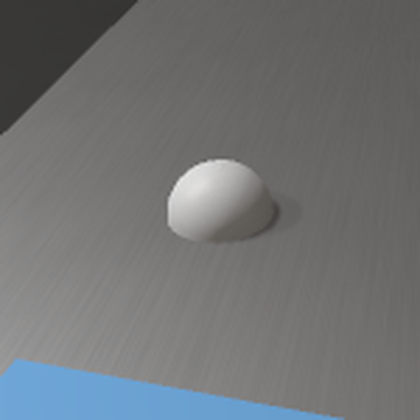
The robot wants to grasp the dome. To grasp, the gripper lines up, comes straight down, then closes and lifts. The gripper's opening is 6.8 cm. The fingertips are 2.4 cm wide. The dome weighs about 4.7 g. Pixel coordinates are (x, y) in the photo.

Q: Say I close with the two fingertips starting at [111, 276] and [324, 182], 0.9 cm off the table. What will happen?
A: It slips out as the fingers close.
